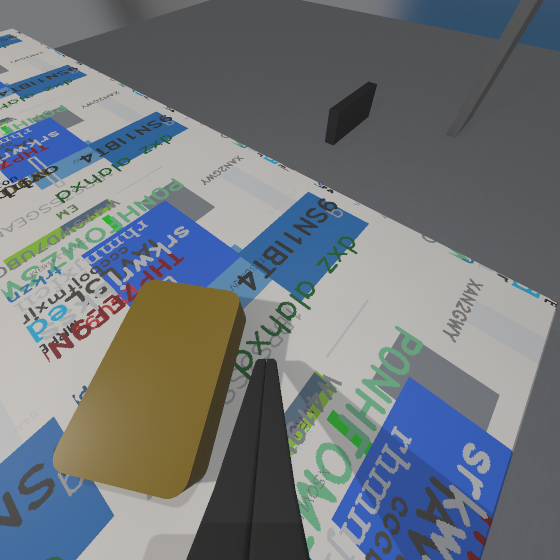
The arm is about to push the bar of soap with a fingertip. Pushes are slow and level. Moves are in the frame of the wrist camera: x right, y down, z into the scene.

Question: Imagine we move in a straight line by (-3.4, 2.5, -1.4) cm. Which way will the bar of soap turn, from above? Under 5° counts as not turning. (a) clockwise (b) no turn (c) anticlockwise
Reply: a
